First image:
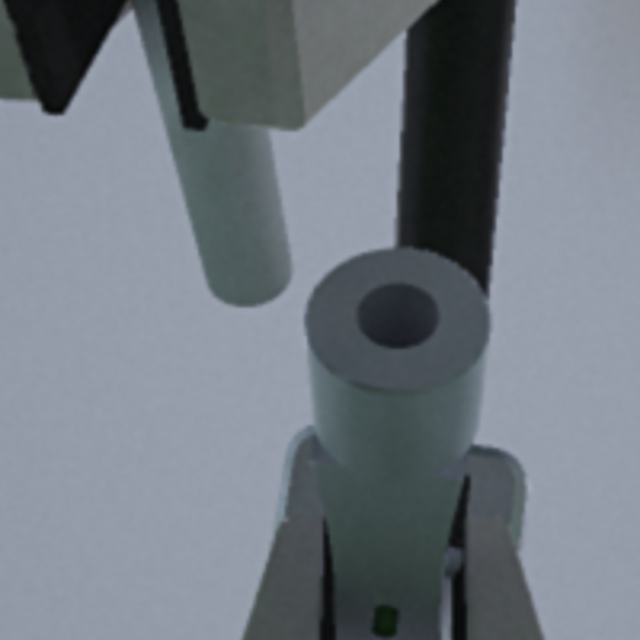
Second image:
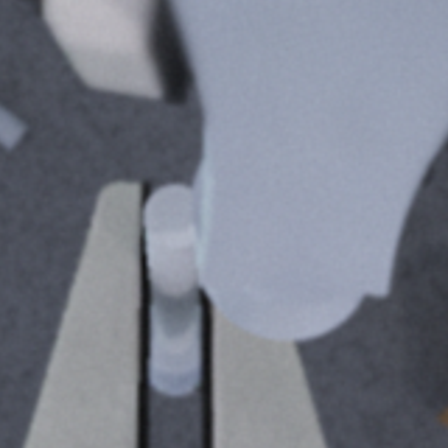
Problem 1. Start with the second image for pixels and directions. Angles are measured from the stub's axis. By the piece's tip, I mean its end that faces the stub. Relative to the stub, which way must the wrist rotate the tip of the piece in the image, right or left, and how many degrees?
Left, 2 degrees
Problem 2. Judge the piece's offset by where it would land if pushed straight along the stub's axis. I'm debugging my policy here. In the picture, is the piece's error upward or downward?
Downward
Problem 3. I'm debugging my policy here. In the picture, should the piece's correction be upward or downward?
Upward
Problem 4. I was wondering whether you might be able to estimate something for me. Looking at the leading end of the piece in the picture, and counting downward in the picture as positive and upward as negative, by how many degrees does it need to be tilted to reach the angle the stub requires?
-2°
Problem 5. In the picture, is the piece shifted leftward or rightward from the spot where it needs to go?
It's shifted rightward.
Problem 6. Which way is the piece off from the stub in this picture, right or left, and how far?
Right, 7.8 mm
